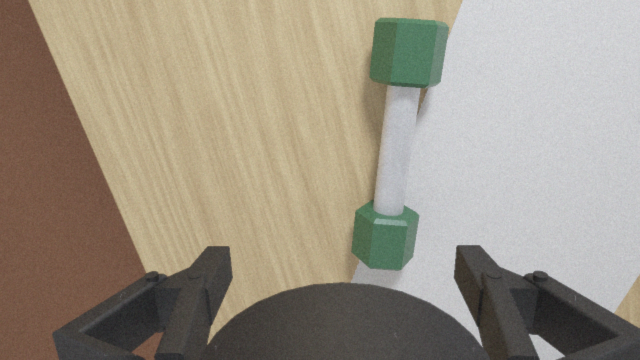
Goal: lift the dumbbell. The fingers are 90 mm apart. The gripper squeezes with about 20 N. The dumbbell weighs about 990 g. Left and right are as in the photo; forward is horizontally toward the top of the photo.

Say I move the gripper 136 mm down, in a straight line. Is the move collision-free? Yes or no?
Yes
